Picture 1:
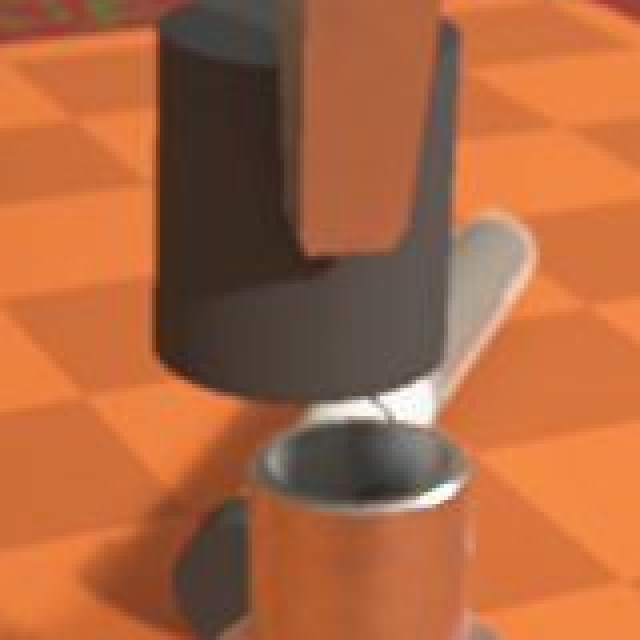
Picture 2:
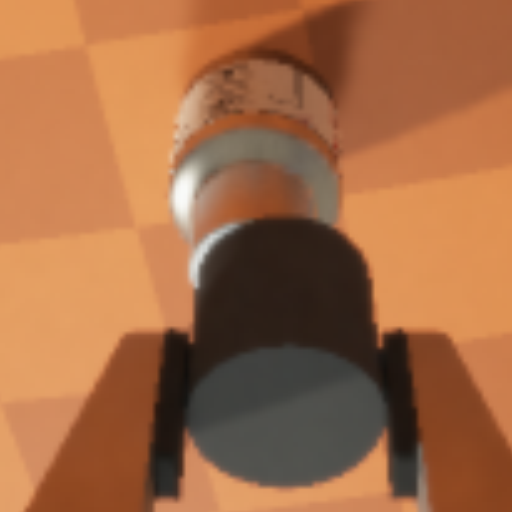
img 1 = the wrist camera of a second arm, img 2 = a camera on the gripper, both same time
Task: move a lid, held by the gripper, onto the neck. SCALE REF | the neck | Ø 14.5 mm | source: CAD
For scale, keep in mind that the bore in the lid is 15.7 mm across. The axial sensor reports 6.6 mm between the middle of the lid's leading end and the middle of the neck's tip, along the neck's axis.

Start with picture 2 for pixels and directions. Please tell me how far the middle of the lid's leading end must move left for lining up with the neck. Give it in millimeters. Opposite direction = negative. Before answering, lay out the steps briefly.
Leading end at (283, 285), neck at (252, 273)
Gap along the axis ≈ 6.6 mm
Pushed straight on, it lands at (283, 251)
Its miss has a component of 31.0 px right
Scale that way ≈ 8.85 px/mm
Offset = 31.0 / 8.85 = 3.5 mm
Answer: 3.5

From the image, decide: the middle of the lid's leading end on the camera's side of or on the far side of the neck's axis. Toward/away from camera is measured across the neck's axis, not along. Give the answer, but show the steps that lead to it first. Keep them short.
Picture 2: leading end at (283, 285), neck at (252, 273)
Picture 1: leading end at (300, 350), neck at (360, 460)
Let g be the gap along the axis, d the offset away from picture 2's camera, and s the offset to the right in picture 2
s ≈ 3.5 mm
In picture 2 it looks 1.1 mm out along the axis: 0.58 g + 0.82 d - 0.02 s = 1.1
In picture 1 it looks 7.2 mm out along the axis: 0.91 g + 0.1 d + 0.41 s = 7.2
Solving: g = 6.7 mm, d = -3.3 mm
Answer: Camera's side

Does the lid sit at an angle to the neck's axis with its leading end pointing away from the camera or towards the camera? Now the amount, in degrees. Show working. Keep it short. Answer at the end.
If it were straight, the lid would be seen about 36° from end-on
It's seen about 38° from end-on
Its back end leans 38 - 36 = 2° away from the camera, so its leading end points towards the camera
Answer: Towards, 2 deg

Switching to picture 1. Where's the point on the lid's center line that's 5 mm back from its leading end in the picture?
(302, 278)

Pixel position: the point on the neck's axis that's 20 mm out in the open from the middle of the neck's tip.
(362, 170)

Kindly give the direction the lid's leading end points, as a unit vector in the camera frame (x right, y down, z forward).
[-0.07, 0.95, 0.30]

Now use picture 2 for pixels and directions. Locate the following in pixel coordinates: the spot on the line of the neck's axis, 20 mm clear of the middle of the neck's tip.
(248, 385)

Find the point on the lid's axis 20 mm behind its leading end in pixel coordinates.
(285, 408)

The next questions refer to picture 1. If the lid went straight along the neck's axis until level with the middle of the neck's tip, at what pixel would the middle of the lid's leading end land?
(300, 443)
